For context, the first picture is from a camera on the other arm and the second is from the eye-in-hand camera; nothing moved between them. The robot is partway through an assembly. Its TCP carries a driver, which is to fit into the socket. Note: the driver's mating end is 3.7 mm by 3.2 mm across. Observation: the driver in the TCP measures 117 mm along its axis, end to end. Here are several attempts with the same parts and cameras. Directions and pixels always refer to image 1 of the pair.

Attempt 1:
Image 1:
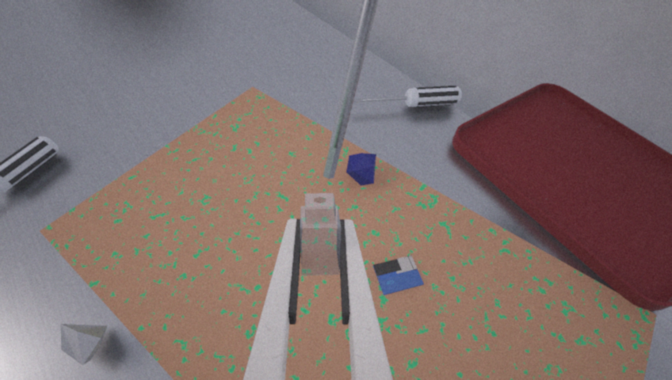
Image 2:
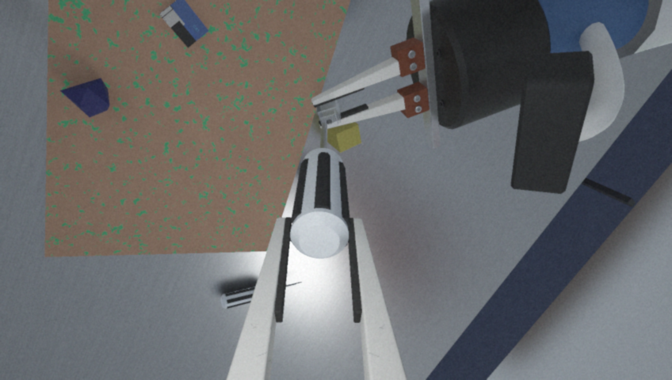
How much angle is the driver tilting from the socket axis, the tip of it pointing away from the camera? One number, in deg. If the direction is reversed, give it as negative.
2
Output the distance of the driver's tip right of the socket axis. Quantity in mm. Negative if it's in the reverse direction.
2
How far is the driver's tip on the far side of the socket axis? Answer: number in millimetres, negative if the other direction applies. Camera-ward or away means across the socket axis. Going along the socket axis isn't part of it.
2

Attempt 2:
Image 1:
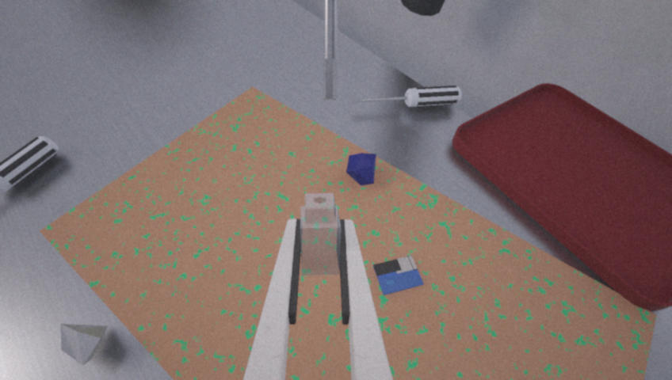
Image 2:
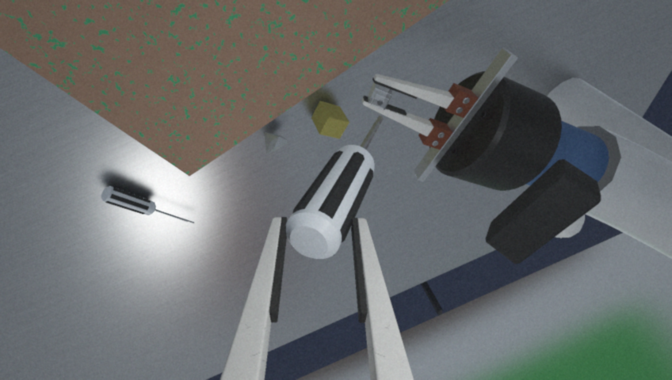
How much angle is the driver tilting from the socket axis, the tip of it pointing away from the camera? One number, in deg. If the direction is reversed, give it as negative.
-13
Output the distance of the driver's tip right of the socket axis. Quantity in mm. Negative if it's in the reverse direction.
3
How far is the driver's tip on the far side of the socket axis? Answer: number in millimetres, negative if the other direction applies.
1

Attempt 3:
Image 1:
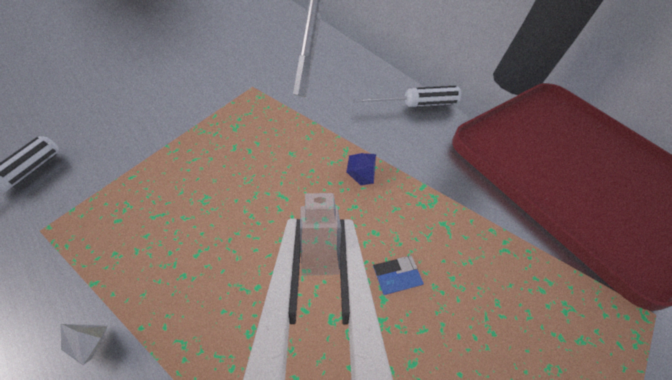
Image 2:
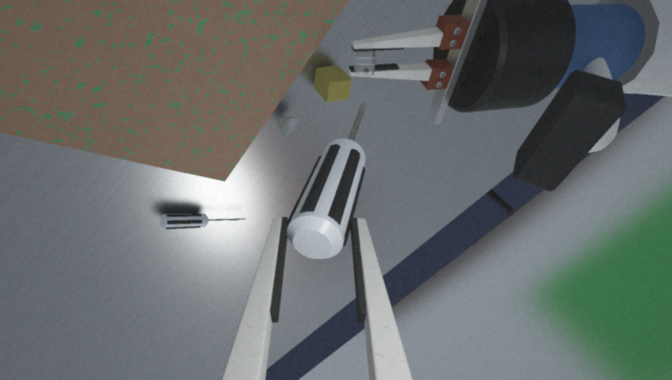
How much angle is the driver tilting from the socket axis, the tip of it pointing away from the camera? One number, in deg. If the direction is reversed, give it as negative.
-14
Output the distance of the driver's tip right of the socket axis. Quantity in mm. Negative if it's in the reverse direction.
-5
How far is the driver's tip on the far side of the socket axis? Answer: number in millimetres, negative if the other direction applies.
3
